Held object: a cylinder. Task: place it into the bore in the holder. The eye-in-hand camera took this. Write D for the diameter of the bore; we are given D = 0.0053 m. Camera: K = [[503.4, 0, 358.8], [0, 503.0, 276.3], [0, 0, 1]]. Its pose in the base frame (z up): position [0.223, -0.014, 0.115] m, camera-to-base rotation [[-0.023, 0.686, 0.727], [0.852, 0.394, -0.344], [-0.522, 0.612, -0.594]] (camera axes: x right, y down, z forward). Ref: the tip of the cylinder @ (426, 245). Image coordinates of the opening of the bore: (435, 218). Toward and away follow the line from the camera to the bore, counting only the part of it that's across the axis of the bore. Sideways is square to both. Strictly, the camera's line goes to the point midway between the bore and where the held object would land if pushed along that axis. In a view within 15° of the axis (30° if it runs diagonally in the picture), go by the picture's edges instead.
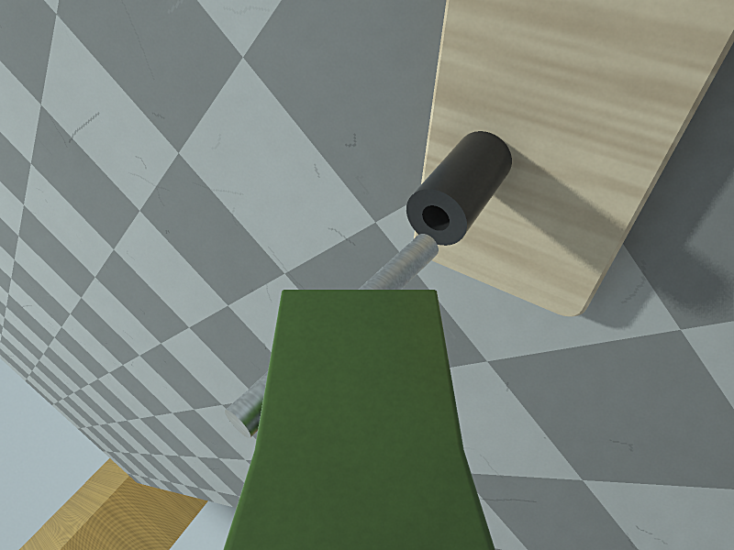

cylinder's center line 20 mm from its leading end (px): (348, 319)
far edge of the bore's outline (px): (429, 226)
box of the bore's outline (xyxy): [422, 205, 449, 230]
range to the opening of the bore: 9.1 cm
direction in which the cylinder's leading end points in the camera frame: [0.63, -0.56, 0.55]
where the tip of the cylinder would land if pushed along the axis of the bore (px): (450, 214)
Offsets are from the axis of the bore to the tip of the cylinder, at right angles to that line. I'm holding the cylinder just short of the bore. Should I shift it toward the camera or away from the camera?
I should shift it away from the camera.
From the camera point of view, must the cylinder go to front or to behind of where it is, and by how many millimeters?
To behind, 3 mm
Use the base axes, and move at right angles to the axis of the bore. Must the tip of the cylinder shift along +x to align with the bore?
yes
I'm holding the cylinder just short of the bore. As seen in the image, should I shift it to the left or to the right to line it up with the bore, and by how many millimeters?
To the left, 2 mm
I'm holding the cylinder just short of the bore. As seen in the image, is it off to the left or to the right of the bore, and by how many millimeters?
To the right, 2 mm
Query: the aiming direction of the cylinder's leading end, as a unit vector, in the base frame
[0.00, 0.13, -0.99]
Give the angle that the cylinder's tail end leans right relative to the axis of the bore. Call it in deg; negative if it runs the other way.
-7
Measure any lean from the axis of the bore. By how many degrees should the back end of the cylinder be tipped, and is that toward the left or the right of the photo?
7°, toward the right.
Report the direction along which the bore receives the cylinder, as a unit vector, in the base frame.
[0.00, 0.00, -1.00]
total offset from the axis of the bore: 3 mm
